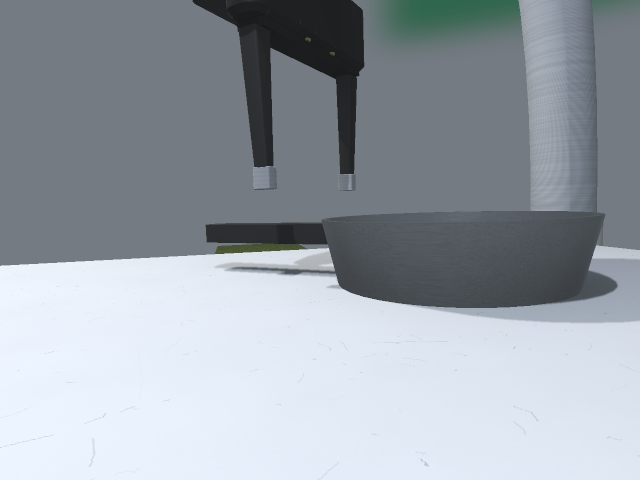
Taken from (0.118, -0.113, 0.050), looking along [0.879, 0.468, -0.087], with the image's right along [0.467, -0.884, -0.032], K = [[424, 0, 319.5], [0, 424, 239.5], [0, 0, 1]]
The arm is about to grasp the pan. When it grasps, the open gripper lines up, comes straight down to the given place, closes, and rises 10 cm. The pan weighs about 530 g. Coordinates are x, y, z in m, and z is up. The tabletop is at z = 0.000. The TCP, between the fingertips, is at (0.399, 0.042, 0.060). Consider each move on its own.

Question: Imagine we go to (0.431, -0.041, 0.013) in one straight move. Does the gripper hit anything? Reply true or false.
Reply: true

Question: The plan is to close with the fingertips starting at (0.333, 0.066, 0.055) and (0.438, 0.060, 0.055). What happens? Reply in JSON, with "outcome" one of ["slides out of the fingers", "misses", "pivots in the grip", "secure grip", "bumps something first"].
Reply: {"outcome": "misses"}

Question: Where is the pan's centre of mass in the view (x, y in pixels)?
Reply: (437, 258)

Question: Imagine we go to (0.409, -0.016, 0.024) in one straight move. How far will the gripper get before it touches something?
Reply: About 0.039 m

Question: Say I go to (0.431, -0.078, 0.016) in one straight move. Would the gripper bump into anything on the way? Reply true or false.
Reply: false
